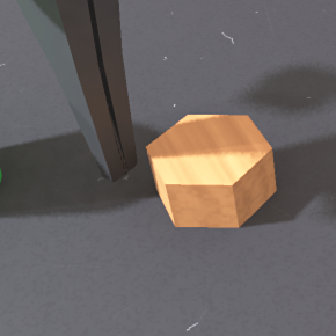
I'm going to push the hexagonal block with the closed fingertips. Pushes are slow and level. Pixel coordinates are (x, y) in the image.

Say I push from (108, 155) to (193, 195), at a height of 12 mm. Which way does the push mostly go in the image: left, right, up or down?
right

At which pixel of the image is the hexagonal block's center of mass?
(212, 169)

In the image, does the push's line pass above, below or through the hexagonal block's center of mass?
Below it

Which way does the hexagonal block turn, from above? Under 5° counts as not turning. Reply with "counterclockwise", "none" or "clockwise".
counterclockwise
